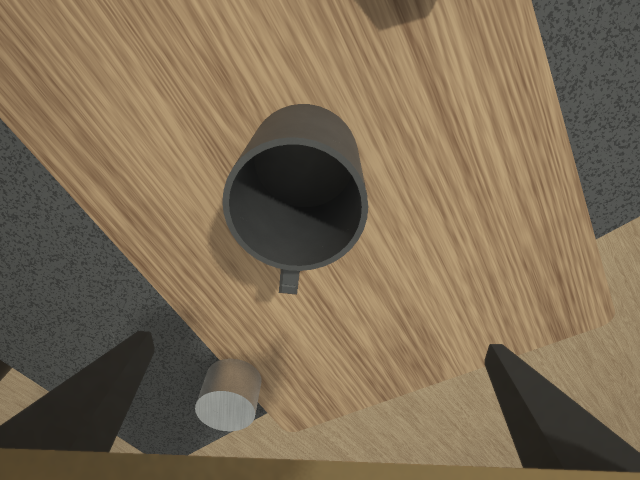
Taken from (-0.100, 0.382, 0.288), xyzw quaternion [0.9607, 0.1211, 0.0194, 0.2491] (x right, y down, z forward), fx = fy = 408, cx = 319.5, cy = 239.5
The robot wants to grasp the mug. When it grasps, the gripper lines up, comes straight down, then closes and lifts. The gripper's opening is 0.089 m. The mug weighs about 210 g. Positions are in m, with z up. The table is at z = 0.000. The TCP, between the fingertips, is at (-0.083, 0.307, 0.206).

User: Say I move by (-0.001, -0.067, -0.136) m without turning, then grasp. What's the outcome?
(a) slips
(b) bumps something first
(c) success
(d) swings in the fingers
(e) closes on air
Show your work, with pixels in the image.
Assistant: Open fingertips: (227, 267) and (367, 272)
Their height above the table: 0.071 m
Way in: clear.
The fingers overlap it by 0.004 m from their tips.
Width at the pads: 0.011 m
Once gripped, the pads press on it head-on.
Weight: about 210 g
Center of mass: (300, 186), 0.044 m horizontally from the middle of where it's gripped
The pads can hold that.
Answer: c

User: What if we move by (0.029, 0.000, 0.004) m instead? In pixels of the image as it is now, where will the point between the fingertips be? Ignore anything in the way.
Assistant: (426, 377)

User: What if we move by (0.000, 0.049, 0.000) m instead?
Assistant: (375, 178)
